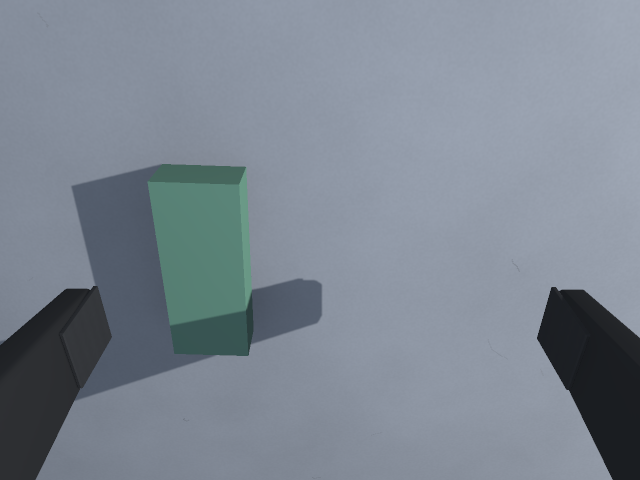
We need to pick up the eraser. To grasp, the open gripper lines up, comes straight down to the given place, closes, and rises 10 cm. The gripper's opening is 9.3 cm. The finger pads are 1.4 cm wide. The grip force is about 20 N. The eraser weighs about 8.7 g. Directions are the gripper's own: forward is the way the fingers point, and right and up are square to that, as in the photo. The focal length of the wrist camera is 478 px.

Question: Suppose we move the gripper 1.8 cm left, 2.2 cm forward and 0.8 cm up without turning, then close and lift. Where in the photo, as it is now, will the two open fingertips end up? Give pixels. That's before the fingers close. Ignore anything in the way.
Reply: (60, 231) and (439, 231)

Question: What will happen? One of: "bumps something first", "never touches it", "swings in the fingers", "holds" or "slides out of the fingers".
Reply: holds

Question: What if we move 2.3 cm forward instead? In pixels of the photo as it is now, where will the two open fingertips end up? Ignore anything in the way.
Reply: (141, 255) and (507, 256)

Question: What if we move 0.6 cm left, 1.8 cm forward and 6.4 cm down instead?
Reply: (155, 439) and (454, 441)

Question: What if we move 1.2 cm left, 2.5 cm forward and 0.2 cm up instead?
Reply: (94, 246) and (458, 246)
